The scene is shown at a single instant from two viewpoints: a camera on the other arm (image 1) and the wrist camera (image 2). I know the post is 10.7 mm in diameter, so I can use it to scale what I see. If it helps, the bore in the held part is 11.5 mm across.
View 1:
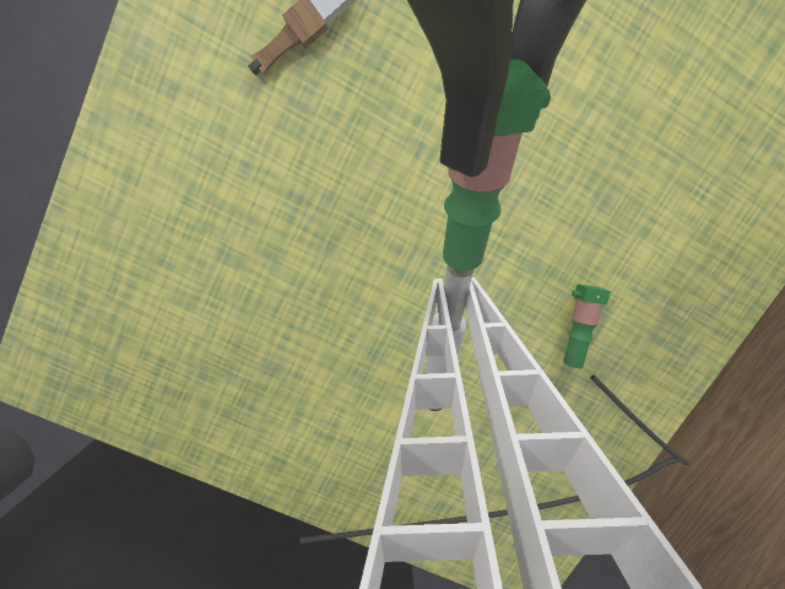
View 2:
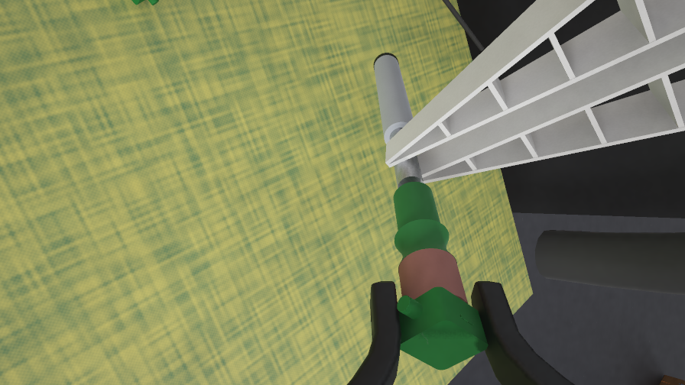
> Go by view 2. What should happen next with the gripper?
It's lined up and straight, so guide it straight on.
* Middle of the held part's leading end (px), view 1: (462, 256)
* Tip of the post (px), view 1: (460, 267)
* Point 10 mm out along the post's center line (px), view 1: (463, 249)
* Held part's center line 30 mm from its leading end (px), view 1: (475, 191)
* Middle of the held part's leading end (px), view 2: (412, 196)
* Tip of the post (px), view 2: (410, 186)
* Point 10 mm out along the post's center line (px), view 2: (414, 202)
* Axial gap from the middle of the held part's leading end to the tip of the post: 6 mm
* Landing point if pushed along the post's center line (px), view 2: (410, 186)
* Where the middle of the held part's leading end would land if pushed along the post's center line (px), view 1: (460, 267)
